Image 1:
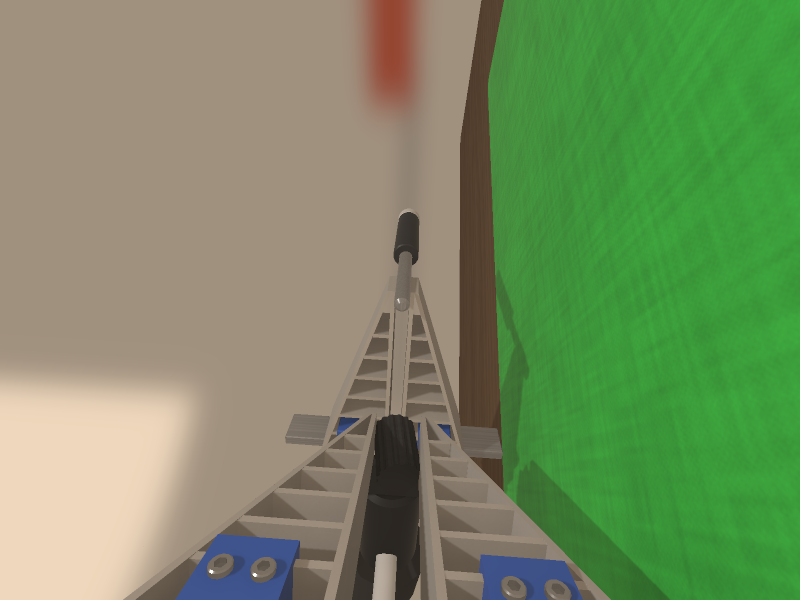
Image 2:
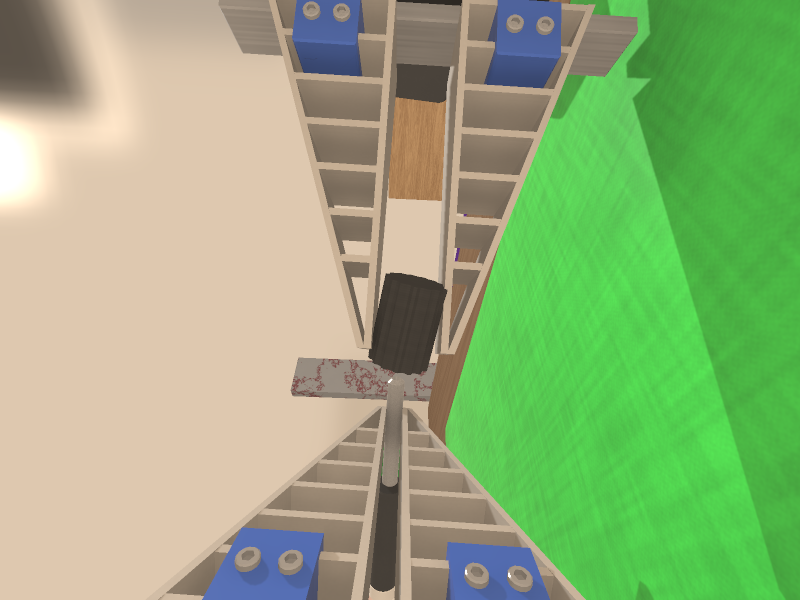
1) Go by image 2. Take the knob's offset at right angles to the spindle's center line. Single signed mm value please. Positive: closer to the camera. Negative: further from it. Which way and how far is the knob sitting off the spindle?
44.2
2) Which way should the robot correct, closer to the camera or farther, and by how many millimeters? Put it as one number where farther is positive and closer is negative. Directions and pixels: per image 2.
+44.2 mm
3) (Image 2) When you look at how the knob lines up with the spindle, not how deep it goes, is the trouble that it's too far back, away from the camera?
No
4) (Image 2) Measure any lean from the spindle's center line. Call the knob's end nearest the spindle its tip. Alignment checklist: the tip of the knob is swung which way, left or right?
left
